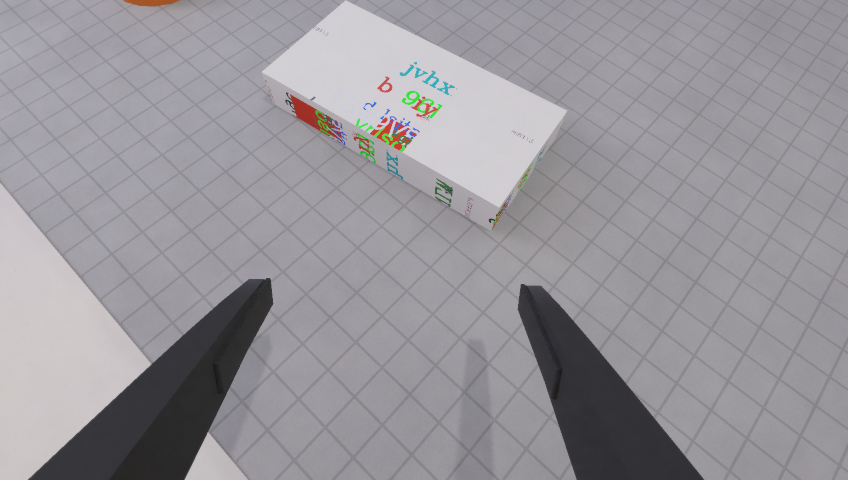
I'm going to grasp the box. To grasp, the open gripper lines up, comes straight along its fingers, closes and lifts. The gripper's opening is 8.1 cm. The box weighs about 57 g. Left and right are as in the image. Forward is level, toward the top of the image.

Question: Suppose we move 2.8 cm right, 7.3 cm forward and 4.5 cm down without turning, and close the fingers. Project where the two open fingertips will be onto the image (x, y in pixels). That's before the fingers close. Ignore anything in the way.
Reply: (377, 181) and (543, 186)

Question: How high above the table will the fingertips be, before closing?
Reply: 1.3 cm

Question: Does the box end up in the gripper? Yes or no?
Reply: No

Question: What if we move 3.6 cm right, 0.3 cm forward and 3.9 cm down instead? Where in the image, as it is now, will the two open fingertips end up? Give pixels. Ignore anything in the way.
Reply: (388, 320) and (586, 324)

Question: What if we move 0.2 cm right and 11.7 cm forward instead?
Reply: (314, 41) and (498, 47)

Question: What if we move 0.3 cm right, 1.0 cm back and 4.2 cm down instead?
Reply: (303, 352) and (506, 356)

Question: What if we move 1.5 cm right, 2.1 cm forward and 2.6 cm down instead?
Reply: (334, 265) and (536, 270)
